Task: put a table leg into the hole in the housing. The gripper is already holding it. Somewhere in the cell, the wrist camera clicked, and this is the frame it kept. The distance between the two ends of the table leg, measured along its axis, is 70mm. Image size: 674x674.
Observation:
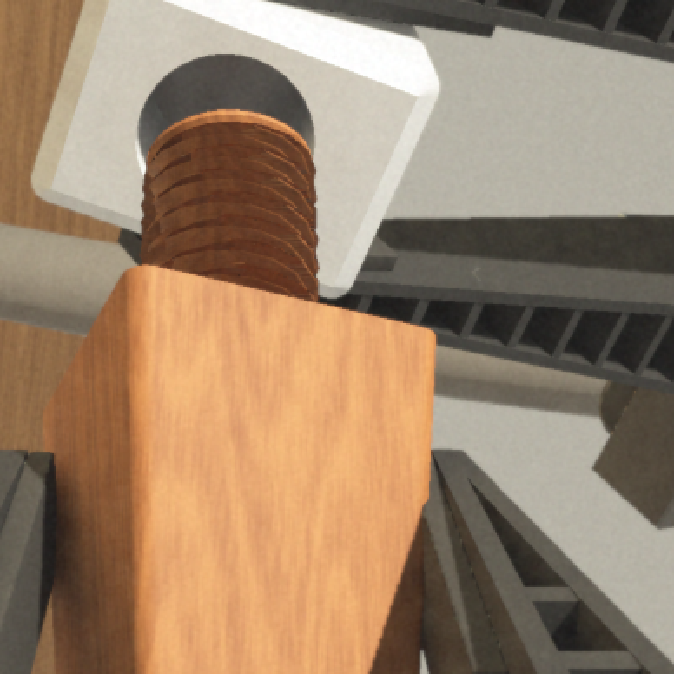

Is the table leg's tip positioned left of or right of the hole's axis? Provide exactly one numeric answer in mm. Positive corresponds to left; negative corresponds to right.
0

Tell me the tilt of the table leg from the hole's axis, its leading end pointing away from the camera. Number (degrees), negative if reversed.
-31

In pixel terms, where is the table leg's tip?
(229, 164)

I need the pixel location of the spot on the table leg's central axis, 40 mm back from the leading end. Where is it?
(229, 568)

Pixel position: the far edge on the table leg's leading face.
(225, 212)

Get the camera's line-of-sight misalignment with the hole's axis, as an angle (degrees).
18 degrees

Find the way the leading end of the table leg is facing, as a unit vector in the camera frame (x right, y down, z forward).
[0.00, -0.88, 0.48]

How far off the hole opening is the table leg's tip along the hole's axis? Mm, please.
7 mm

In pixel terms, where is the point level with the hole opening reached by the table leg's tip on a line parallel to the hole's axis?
(230, 139)

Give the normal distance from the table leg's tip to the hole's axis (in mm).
1 mm
